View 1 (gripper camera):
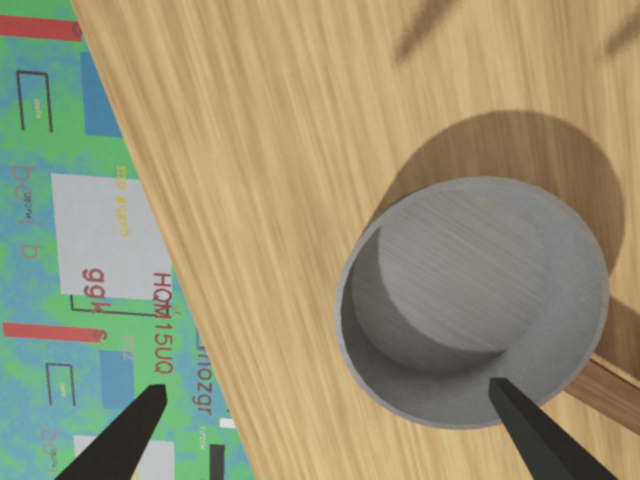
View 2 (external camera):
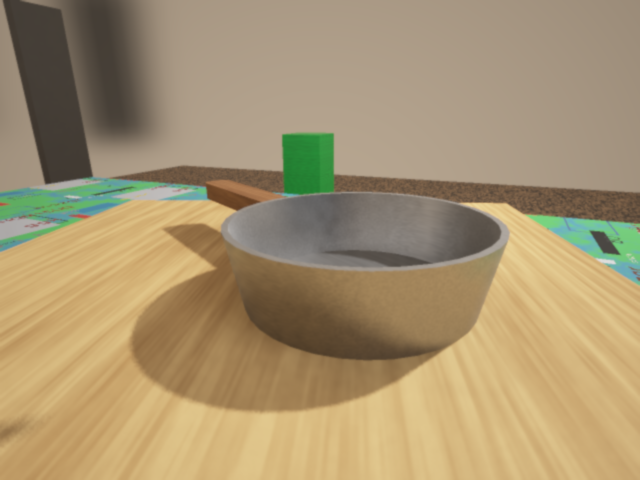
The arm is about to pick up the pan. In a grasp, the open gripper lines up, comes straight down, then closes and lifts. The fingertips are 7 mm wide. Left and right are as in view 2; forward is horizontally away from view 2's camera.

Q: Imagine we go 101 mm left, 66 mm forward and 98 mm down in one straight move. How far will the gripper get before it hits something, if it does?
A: All the way
